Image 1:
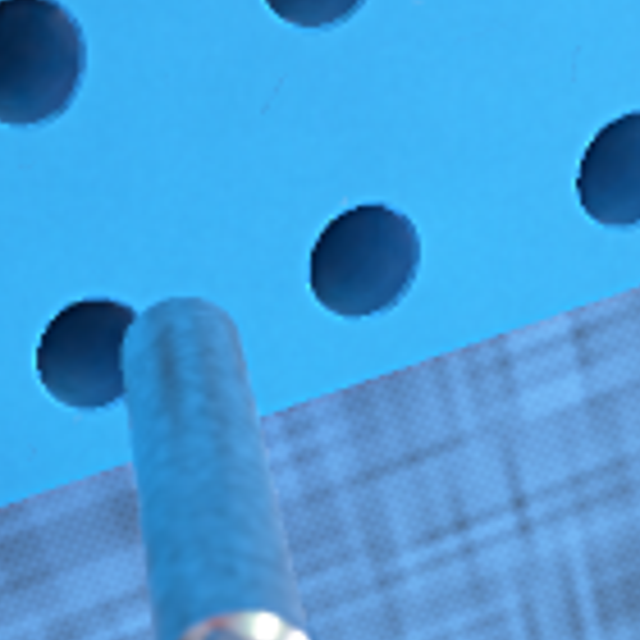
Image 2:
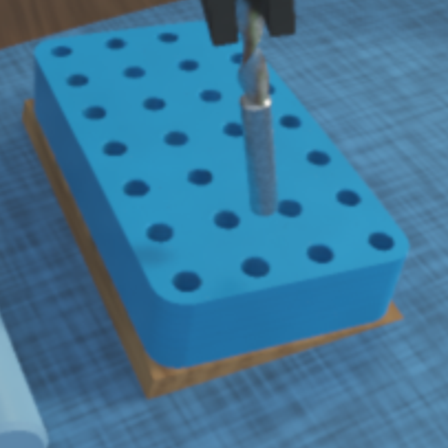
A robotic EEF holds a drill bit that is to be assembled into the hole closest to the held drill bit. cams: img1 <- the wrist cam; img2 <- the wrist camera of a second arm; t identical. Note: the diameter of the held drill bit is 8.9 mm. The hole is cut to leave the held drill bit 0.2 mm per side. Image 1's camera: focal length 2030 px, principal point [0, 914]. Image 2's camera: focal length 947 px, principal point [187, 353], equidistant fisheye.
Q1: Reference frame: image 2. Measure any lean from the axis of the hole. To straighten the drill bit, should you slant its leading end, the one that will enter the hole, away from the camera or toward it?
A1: toward
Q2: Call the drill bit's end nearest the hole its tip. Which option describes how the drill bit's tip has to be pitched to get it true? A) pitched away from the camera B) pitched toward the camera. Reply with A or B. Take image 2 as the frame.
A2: B
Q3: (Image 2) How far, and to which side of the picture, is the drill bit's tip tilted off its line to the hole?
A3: 11° to the right
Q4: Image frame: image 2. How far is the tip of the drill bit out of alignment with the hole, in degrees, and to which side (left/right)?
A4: 11 degrees, right
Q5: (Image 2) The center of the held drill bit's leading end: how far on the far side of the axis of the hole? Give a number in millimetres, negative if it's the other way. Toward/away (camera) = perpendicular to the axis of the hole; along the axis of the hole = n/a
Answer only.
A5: +6.9
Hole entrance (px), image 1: [92, 356]
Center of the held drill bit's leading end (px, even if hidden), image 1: [180, 349]
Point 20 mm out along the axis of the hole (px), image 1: [161, 443]
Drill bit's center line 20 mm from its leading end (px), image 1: [202, 476]
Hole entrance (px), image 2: [255, 266]
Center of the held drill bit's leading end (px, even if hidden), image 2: [264, 208]
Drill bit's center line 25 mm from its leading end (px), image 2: [259, 150]
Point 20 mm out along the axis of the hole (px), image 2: [264, 220]
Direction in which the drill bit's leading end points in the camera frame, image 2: [0.12, 0.56, 0.82]
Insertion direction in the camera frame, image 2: [-0.09, 0.65, 0.75]
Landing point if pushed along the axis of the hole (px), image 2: [255, 252]
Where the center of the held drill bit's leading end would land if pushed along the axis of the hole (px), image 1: [111, 273]
